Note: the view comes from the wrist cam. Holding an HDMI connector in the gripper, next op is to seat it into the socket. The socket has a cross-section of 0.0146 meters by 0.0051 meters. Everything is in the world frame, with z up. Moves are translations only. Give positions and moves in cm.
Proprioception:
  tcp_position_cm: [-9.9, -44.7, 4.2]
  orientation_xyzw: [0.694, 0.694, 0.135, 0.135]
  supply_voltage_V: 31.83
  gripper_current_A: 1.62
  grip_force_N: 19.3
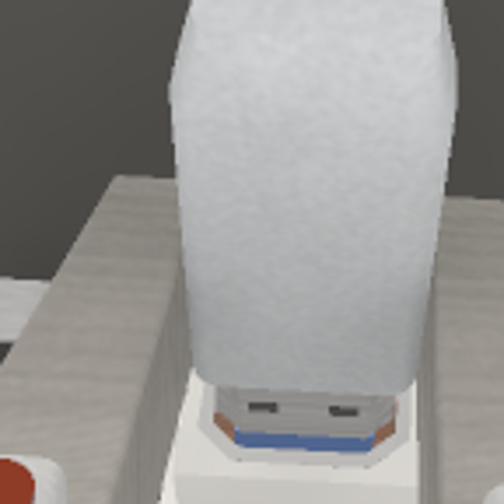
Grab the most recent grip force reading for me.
19.3 N
